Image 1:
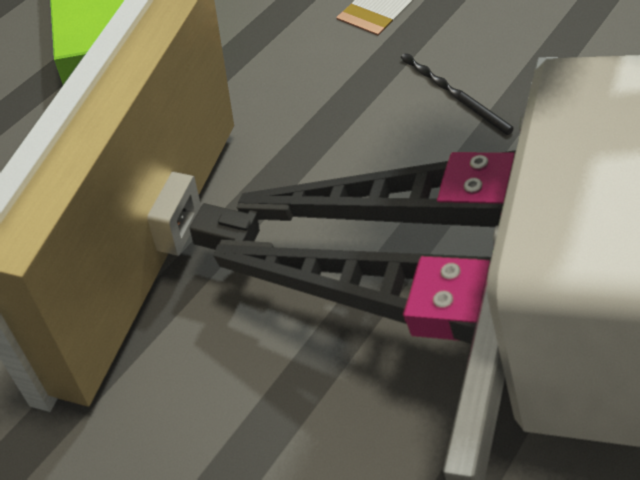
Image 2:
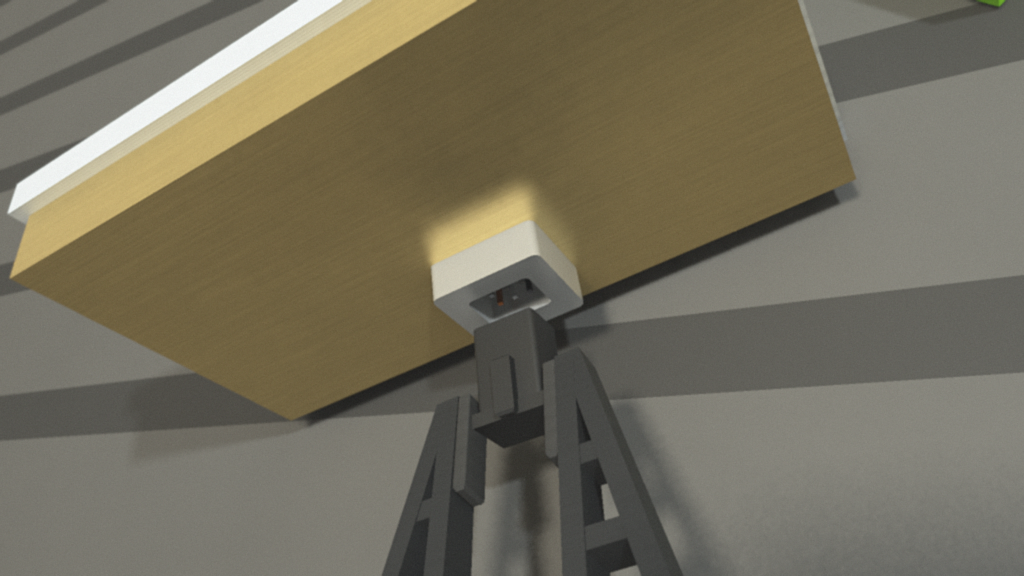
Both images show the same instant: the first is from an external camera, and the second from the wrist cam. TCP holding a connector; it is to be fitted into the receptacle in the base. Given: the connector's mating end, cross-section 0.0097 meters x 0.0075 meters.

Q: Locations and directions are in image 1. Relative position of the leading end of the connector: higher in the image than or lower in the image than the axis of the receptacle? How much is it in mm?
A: 1.3 mm lower

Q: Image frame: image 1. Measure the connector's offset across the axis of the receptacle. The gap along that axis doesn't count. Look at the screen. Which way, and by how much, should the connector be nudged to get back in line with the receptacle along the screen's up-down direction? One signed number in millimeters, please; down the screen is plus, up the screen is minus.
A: -1.3 mm

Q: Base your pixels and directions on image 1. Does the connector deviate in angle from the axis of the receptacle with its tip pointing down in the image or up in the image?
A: up

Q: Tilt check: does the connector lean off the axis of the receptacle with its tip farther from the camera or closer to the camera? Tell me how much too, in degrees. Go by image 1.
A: 1 deg farther

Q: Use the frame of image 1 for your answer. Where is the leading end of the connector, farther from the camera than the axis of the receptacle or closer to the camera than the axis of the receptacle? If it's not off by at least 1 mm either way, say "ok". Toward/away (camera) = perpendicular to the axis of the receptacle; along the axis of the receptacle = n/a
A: ok

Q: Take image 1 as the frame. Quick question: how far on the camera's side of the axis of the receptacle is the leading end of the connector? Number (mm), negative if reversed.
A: -0.7
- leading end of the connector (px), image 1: (198, 223)
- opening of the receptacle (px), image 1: (186, 216)
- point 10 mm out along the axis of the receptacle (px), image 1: (220, 223)
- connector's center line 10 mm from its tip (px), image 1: (231, 231)
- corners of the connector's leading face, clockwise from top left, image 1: (203, 201), (207, 219), (192, 245), (188, 228)
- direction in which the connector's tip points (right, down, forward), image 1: [-0.94, -0.23, 0.23]
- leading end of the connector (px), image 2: (513, 328)
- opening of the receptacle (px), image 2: (509, 302)
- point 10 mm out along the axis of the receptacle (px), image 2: (518, 361)
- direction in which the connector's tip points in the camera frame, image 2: [-0.09, -0.81, 0.58]
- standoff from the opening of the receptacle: 3.6 mm
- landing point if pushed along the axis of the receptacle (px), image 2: (510, 308)
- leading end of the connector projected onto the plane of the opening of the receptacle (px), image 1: (186, 220)
